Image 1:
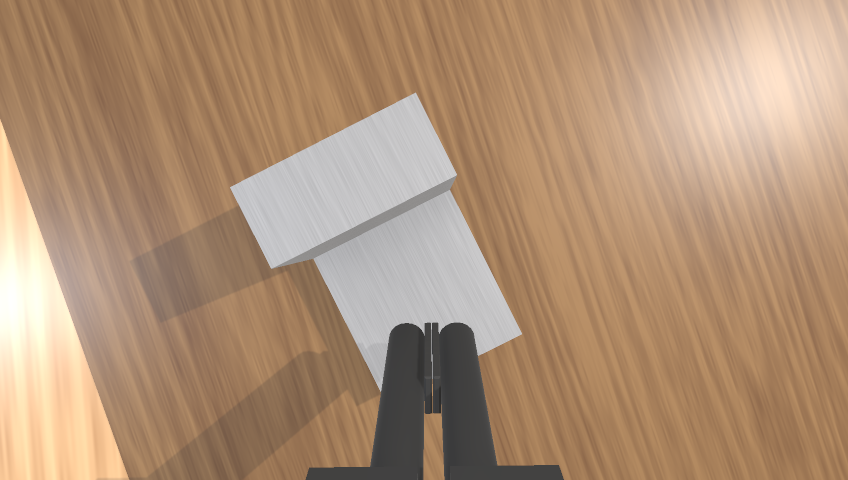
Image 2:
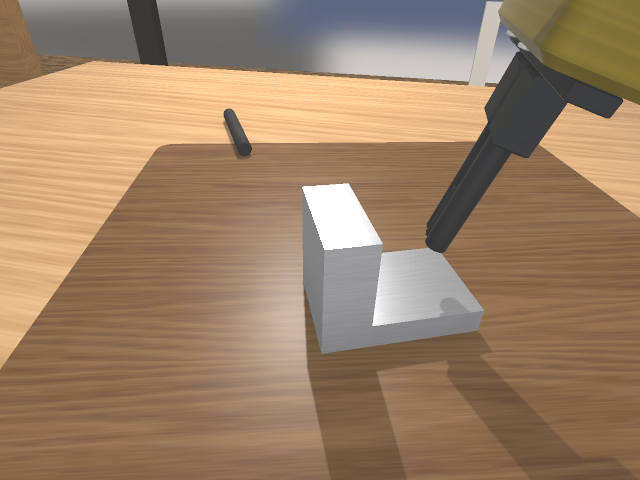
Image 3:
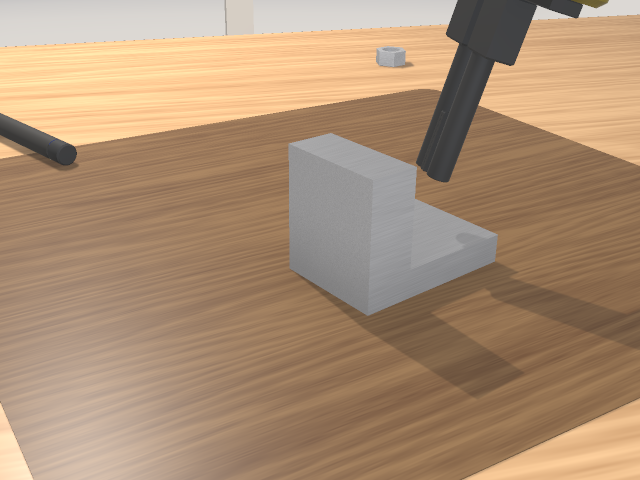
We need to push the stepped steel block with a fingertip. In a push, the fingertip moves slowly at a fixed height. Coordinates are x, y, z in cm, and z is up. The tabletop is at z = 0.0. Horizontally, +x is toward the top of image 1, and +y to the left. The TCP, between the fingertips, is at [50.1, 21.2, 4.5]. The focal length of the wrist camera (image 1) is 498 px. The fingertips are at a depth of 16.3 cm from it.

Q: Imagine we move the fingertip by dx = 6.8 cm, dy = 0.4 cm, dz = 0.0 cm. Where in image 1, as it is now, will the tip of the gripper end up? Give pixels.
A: [420, 128]

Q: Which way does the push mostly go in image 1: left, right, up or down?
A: up

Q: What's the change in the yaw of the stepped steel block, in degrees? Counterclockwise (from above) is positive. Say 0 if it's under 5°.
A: 22
